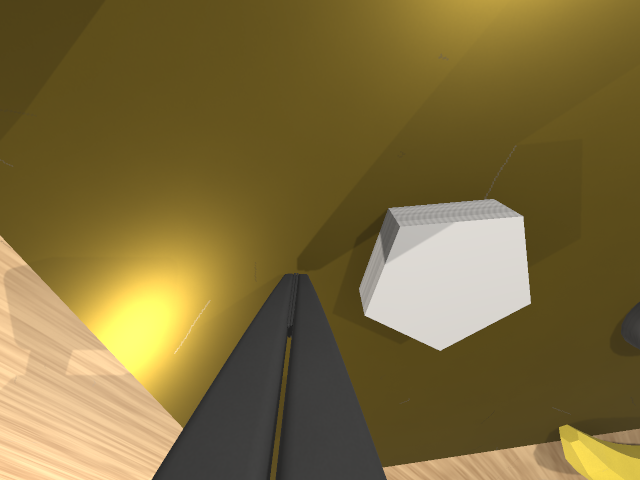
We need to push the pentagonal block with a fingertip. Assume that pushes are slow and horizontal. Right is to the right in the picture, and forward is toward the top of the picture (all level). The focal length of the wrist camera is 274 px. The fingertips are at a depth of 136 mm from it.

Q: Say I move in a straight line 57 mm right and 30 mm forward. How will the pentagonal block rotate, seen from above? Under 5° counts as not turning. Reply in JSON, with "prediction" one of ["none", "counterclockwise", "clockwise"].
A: {"prediction": "clockwise"}

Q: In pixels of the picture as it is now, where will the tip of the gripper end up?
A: (421, 221)

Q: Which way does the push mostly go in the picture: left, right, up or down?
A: right

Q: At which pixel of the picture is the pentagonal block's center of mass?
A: (441, 275)

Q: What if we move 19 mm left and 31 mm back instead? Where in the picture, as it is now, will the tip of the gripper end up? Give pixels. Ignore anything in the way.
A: (263, 324)

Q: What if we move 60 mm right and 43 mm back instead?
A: (404, 340)
